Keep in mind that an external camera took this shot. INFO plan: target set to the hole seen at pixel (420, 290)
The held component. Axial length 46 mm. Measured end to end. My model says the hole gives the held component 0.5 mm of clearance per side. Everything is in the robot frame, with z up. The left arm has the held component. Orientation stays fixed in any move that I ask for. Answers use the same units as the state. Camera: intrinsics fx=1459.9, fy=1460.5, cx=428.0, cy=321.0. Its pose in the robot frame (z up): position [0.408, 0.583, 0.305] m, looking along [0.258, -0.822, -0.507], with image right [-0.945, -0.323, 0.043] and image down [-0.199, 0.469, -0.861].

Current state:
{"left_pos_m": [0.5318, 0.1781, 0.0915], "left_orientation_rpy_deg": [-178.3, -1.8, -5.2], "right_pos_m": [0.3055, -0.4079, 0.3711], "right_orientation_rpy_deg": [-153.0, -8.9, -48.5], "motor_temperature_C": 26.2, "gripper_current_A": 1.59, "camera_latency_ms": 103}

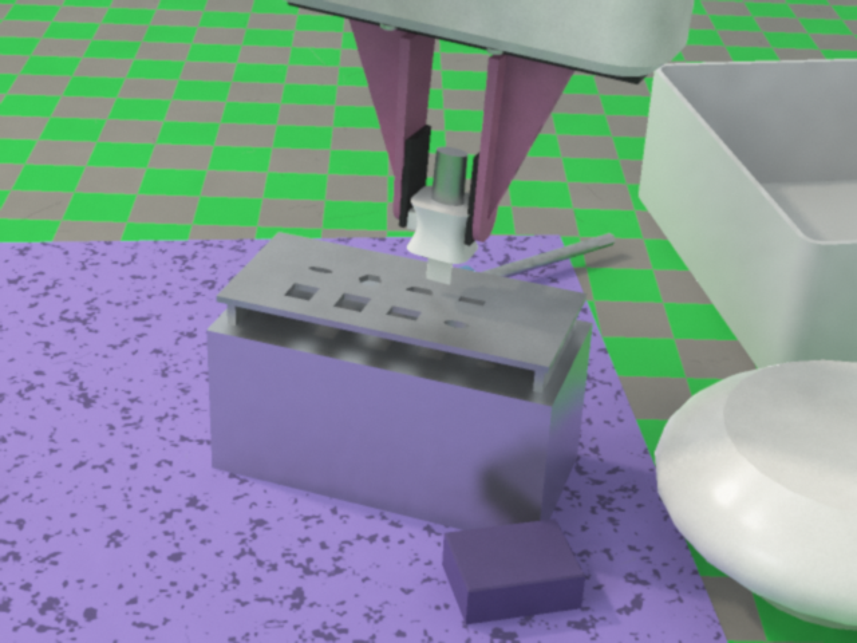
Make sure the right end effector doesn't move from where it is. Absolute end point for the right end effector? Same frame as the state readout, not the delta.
[0.3055, -0.4079, 0.3711]
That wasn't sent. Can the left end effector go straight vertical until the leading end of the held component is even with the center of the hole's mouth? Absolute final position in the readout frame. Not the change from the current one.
[0.5318, 0.1781, 0.0864]
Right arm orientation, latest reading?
[-153.0, -8.9, -48.5]
